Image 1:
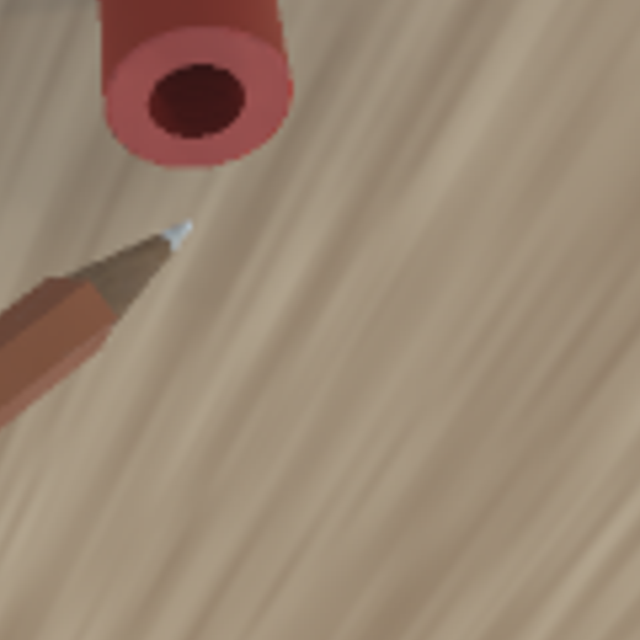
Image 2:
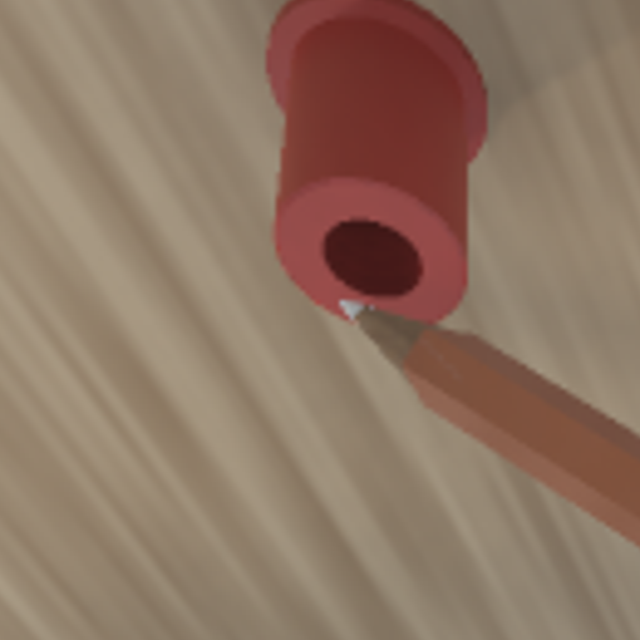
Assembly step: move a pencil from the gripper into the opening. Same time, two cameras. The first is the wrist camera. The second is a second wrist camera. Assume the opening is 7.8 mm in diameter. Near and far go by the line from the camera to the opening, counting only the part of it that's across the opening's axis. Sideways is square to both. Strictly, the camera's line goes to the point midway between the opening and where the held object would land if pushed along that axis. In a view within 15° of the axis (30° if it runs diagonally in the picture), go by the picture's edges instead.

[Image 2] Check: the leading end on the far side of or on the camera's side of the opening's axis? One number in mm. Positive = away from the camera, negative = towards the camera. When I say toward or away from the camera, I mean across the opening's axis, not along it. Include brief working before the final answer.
Image 2: leading end at (344, 303), opening at (373, 259)
Image 1: leading end at (188, 225), opening at (196, 101)
Let g be the gap along the axis, d the offset away from image 2's camera, and s the offset to the right in image 2
s ≈ -2.0 mm
In image 2 it looks 4.1 mm out along the axis: 0.52 g + 0.86 d + 0.01 s = 4.1
In image 1 it looks 10.5 mm out along the axis: 0.52 g - 0.53 d - 0.67 s = 10.5
Solving: g = 13.9 mm, d = -3.6 mm
Answer: -3.6
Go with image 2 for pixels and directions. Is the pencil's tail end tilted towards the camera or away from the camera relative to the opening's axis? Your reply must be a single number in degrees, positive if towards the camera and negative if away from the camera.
20
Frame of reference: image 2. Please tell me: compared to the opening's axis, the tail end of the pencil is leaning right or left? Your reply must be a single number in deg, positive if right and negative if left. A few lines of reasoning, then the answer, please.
Leading end at (344, 303)
30 mm back along its center line: (535, 424)
If it were straight, that would be at (331, 521)
The difference has a component of 198.2 px right
At about 15.41 px/mm, that's 198.2 / 15.41 = 12.9 mm
Its tail end leans asin(12.9 / 30) = 25° that way, so its leading end points left
Answer: 25
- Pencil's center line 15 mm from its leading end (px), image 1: (88, 302)
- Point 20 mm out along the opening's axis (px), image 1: (209, 226)
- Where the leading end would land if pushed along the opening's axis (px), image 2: (349, 217)
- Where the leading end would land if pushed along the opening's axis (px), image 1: (180, 139)
